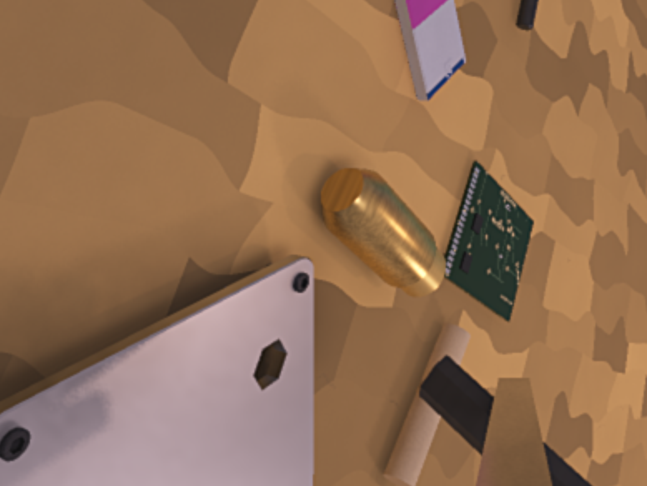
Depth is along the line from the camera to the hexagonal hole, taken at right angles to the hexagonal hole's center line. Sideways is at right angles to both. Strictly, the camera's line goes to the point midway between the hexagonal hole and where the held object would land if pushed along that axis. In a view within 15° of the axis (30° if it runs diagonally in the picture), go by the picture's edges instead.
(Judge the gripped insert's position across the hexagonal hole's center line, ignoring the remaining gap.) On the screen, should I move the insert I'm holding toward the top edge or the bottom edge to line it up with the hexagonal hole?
bottom
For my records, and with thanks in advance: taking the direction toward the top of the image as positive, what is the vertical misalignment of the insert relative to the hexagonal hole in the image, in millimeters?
+6.6 mm
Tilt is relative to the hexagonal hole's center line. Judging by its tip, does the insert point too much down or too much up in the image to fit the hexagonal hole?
up
